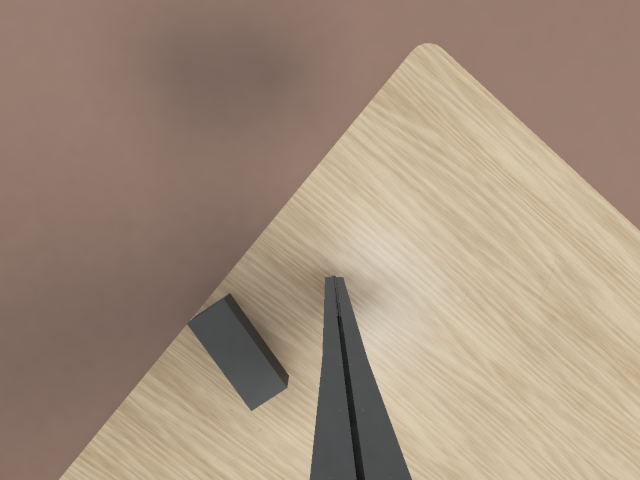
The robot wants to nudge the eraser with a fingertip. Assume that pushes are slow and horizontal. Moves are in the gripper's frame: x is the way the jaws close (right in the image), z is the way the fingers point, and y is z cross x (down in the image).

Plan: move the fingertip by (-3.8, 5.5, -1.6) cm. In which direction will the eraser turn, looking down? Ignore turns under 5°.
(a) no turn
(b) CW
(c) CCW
b

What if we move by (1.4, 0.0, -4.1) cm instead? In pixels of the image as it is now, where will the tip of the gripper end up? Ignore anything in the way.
(374, 341)
